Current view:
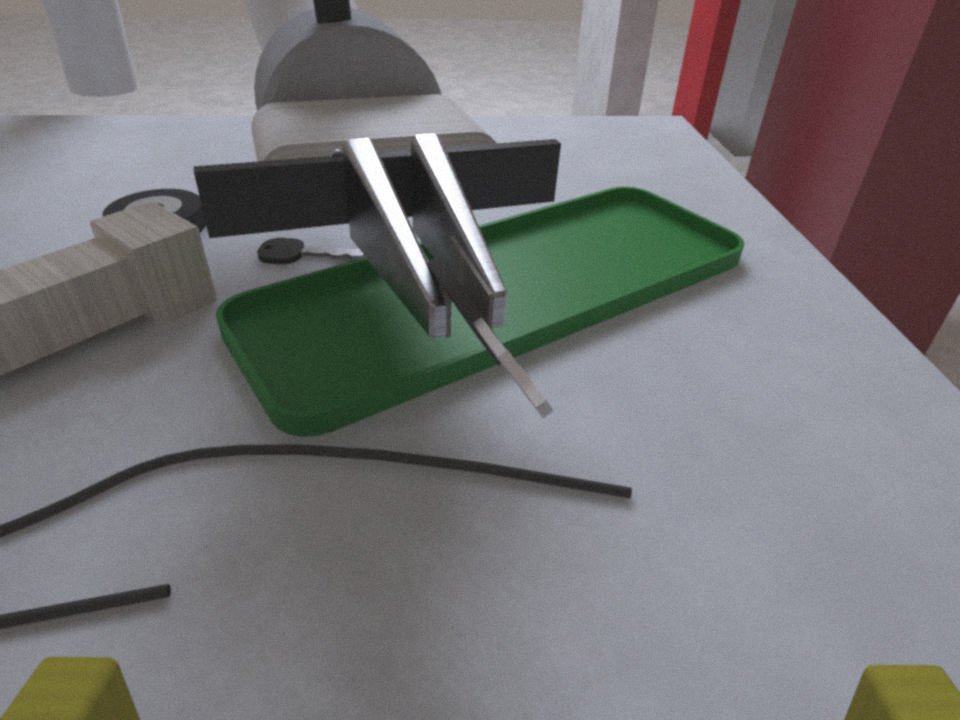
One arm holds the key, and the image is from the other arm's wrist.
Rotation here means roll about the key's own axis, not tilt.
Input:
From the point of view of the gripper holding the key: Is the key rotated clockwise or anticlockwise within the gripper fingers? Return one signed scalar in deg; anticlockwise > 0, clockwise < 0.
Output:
-30

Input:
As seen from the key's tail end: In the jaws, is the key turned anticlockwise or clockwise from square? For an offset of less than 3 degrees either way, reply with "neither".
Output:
clockwise

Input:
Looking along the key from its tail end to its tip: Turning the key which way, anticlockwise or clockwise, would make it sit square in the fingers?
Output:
anticlockwise
